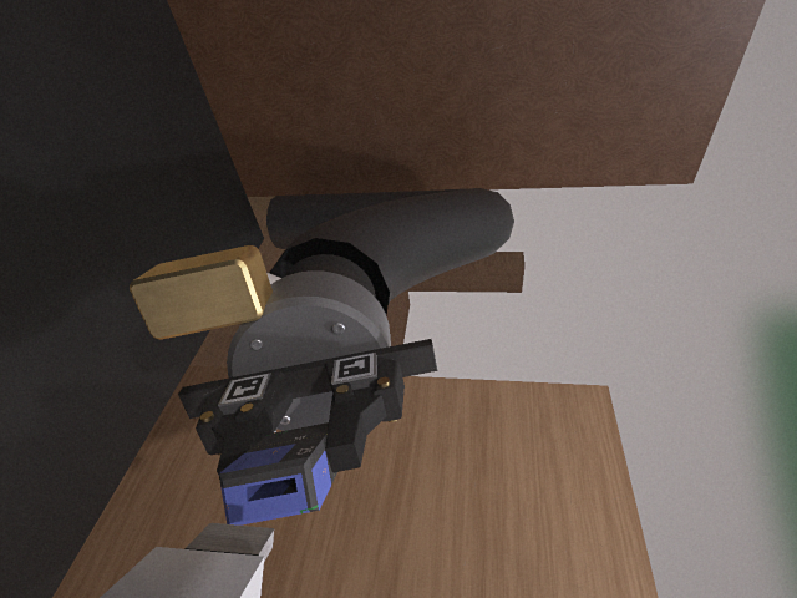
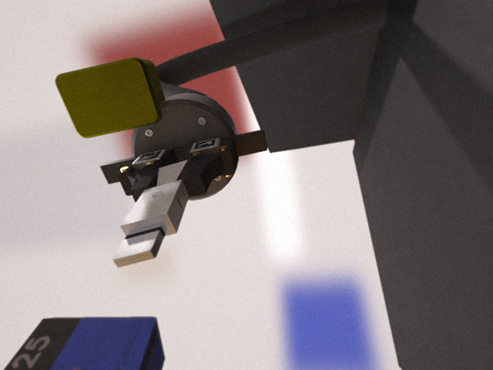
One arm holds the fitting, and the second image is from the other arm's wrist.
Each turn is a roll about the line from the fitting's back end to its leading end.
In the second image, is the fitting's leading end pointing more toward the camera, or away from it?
Toward
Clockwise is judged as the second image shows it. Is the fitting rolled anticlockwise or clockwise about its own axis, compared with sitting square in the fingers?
Anticlockwise
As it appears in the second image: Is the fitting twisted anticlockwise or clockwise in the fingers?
Anticlockwise
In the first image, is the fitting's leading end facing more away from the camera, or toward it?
Away
